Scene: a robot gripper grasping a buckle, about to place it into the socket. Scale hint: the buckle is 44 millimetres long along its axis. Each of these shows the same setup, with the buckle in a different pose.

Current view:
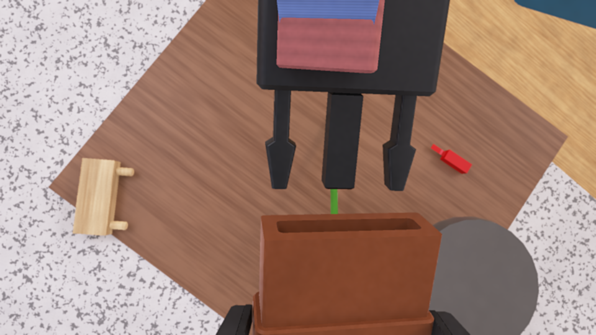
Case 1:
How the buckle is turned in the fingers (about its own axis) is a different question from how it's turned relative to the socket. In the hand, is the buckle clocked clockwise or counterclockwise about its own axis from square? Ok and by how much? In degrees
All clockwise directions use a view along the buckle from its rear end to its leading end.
Counterclockwise, 23 deg
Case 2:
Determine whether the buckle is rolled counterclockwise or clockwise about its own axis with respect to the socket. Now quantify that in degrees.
Clockwise, 4 deg
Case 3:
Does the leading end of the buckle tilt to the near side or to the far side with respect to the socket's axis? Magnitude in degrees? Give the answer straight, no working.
0 deg
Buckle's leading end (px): x=337, y=186
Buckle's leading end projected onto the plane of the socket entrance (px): x=333, y=225
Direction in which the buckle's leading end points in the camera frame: [-0.05, 0.96, 0.29]

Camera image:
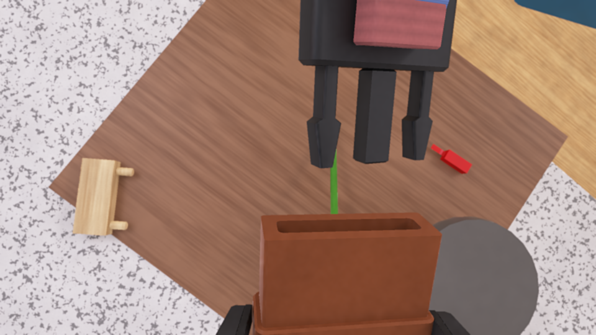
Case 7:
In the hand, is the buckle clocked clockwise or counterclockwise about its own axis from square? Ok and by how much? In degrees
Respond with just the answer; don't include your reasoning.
0 deg
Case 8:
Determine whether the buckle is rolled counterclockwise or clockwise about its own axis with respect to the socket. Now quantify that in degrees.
Counterclockwise, 17 deg
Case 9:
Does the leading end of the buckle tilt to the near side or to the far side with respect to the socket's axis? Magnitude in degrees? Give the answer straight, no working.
Near side, 3 deg
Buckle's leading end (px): x=370, y=161
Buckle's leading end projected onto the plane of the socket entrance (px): x=364, y=218
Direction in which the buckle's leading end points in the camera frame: [-0.03, 0.97, 0.23]

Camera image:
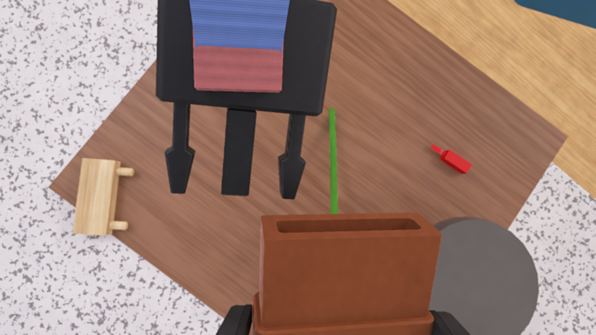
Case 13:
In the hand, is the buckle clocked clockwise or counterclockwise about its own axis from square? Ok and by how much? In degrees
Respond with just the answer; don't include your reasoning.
Clockwise, 1 deg
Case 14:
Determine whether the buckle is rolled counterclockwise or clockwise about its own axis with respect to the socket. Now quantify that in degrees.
Counterclockwise, 2 deg
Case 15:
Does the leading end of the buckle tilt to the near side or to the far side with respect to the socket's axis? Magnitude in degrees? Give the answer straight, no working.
Near side, 1 deg
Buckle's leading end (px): x=234, y=192
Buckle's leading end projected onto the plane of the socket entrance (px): x=234, y=209
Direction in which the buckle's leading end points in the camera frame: [-0.12, 0.95, 0.28]

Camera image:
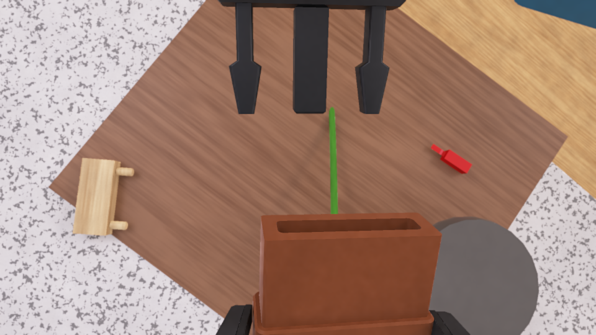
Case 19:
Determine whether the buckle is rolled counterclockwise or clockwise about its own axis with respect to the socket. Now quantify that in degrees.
Clockwise, 4 deg
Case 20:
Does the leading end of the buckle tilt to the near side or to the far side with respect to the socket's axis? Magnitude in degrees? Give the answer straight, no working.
Near side, 1 deg
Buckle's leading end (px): x=308, y=112
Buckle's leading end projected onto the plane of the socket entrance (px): x=302, y=223
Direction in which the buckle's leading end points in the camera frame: [-0.01, 0.97, 0.26]

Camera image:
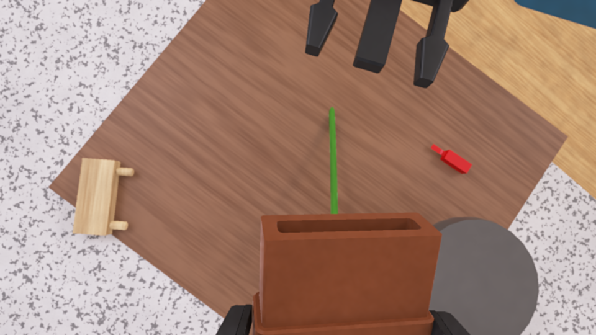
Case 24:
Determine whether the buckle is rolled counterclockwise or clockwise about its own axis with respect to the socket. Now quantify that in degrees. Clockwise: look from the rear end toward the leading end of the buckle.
Clockwise, 11 deg
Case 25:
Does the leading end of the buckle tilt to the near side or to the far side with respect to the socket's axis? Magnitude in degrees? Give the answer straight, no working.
Near side, 27 deg
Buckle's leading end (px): x=367, y=66
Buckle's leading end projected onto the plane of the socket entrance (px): x=353, y=211
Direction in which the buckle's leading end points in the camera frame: [-0.28, 0.95, -0.15]
